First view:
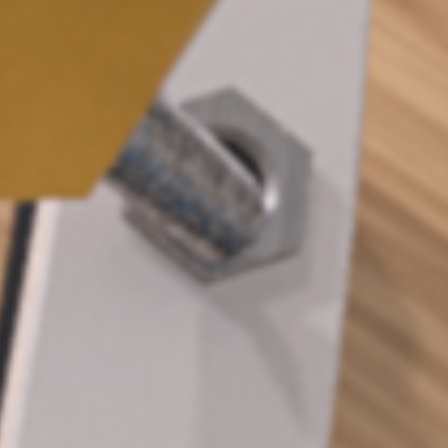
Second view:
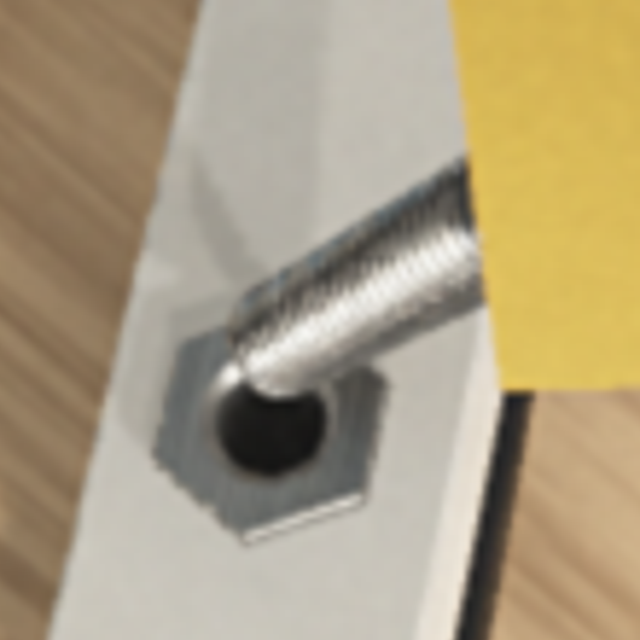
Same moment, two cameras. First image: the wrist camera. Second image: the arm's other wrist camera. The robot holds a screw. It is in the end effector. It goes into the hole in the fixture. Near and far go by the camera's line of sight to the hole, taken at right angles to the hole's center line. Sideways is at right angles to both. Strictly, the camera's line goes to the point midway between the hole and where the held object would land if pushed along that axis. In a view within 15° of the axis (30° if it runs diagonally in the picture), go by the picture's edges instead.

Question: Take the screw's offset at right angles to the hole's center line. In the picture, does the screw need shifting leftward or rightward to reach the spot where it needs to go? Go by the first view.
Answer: It needs shifting rightward.
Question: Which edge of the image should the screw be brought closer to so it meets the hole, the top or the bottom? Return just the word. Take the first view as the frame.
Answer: top
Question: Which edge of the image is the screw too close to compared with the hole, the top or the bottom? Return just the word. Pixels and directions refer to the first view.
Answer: bottom
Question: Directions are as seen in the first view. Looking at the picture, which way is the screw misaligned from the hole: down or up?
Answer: Down
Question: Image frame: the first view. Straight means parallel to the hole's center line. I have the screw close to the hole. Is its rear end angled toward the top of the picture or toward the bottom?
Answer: Top
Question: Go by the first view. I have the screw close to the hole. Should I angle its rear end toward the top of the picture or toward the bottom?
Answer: Bottom
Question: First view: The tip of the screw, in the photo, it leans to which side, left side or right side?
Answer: right
